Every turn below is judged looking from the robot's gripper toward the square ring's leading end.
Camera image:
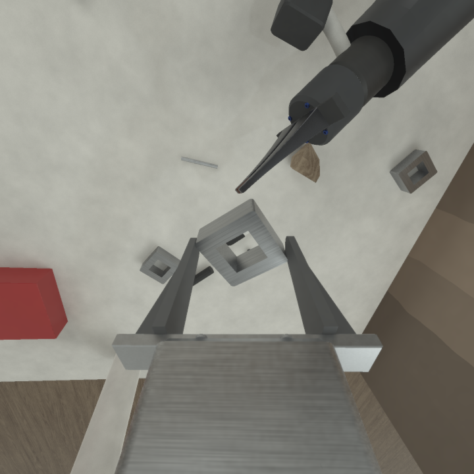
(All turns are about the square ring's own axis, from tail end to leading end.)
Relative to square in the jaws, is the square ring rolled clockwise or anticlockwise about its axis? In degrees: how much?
Anticlockwise, 32 deg
